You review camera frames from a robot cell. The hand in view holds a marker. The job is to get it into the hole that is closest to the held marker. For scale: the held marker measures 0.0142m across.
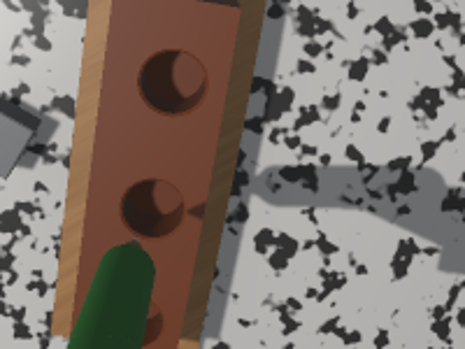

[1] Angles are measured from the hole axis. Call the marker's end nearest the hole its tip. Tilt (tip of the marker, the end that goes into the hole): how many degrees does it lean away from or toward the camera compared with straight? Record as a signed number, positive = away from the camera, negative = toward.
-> 6°

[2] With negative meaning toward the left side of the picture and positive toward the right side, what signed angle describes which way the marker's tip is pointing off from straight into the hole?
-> +2°

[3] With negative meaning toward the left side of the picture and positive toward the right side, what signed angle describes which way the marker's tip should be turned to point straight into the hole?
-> -2°

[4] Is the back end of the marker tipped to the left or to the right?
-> left

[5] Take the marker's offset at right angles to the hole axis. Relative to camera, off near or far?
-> Near

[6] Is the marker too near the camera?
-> Yes

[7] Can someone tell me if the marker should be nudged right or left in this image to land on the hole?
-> It should be nudged right.

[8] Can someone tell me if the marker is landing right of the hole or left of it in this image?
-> It's landing left of it.
